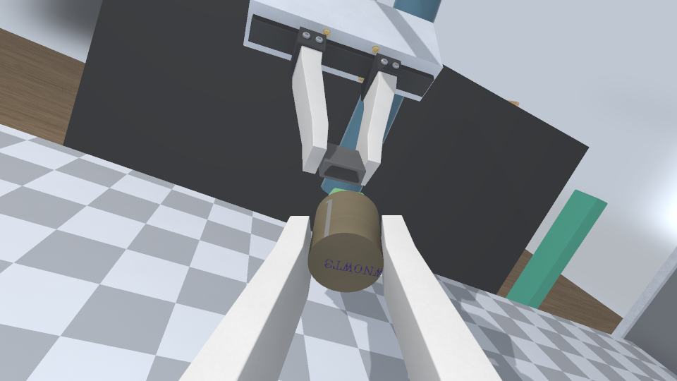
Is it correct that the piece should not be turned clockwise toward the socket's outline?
No

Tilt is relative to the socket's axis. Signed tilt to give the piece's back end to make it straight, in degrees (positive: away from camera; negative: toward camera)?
+5°

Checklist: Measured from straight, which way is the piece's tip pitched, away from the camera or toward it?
The tip is pitched 5° away from the camera.

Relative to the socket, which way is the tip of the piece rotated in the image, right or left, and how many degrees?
Right, 8 degrees
